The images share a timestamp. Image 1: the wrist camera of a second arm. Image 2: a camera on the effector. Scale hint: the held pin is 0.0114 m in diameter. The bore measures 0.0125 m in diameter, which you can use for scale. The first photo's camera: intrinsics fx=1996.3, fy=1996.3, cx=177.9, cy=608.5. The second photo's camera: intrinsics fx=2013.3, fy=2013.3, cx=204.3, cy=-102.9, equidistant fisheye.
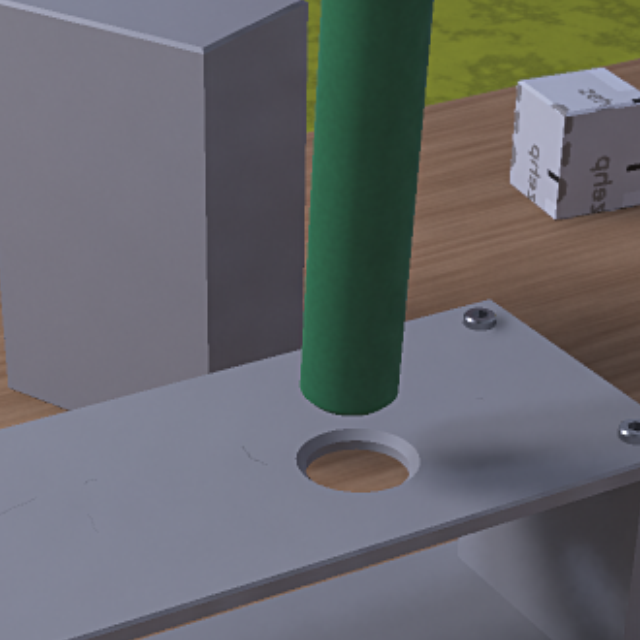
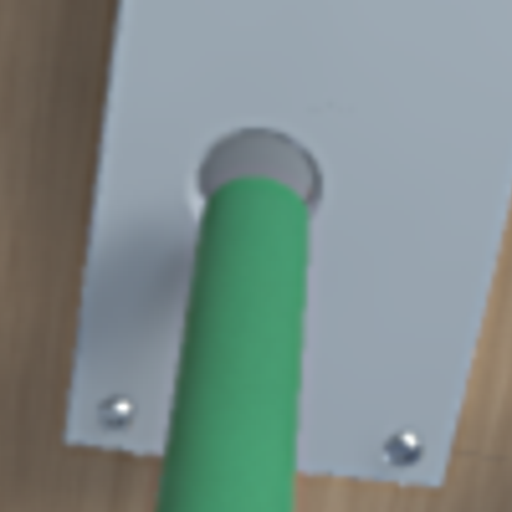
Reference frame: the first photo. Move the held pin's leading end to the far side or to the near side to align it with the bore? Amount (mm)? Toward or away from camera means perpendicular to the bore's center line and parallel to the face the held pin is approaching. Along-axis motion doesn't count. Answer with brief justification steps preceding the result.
The first photo: tip at [348, 394], bore at [357, 459]
The second photo: tip at [255, 219], bore at [254, 188]
Let g be the gap along the axis, d the offset away from the first photo's camera, and s the offset to the right in the first photo
s ≈ -1.3 mm
In the first photo it looks 7.5 mm out along the axis: 0.86 g + 0.52 d = 7.5
In the second photo it looks 0.2 mm across the axis (right is positive): 0.77 d - 0.63 s = 0.2
Solving: g = 9.2 mm, d = -0.8 mm
Final answer: 0.8 mm to the far side
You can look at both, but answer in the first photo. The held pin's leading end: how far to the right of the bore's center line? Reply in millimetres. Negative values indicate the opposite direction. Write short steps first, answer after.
Tip at [348, 394], bore at [357, 459]
Gap along the axis ≈ 9.2 mm
Pushed straight in, it lands at [346, 463]
Its miss has a component of 11.3 px left
Scale that way ≈ 8.49 px/mm
Offset = 11.3 / 8.49 = 1.3 mm
Final answer: -1.3
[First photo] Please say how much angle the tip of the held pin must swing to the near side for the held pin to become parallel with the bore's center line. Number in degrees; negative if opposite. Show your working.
Tip at [348, 394]
30 mm back along its center line: [366, 151]
If it were straight, that would be at [356, 148]
The difference has a component of 3.4 px to the near side
At about 3.7 px/mm, that's 3.4 / 3.7 = 0.9 mm
Its tail end leans asin(0.9 / 30) = 2° that way, so its tip points to the far side
Final answer: 2
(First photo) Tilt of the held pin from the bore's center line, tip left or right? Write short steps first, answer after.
Tip at [348, 394]
30 mm back along its center line: [366, 151]
If it were straight, that would be at [356, 148]
The difference has a component of 10.3 px right
At about 9.43 px/mm, that's 10.3 / 9.43 = 1.1 mm
Its tail end leans asin(1.1 / 30) = 2° that way, so its tip points left
Final answer: Left
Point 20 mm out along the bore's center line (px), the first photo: [363, 307]
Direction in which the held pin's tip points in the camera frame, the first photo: [-0.01, 0.79, 0.61]
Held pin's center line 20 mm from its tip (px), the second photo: [244, 328]
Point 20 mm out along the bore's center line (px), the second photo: [252, 288]
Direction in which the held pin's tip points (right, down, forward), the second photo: [0.08, -0.37, 0.93]
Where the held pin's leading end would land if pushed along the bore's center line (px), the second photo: [256, 175]
